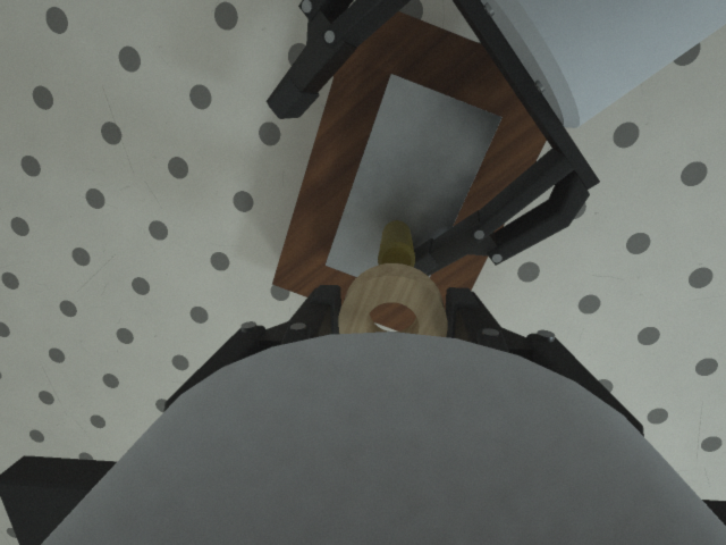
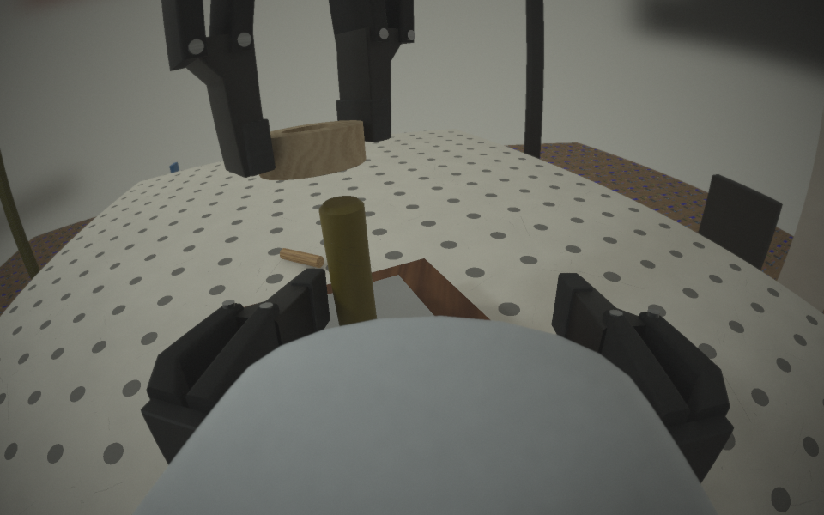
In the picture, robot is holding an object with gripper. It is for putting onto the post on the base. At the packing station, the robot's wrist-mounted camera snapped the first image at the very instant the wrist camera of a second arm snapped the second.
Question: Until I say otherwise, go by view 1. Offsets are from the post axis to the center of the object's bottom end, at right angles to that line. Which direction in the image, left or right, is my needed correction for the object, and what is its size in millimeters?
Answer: Right, 1.0 mm

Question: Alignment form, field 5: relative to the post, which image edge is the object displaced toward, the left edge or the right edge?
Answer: Left edge

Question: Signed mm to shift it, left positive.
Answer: -1.0 mm

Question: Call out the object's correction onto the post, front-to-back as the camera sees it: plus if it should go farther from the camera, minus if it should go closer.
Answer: -18.8 mm

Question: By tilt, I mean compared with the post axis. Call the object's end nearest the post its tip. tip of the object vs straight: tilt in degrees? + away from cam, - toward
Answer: -2°

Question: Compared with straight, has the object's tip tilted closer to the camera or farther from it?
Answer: Closer to the camera.

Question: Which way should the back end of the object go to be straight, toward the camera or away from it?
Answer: Toward the camera, by 2°.
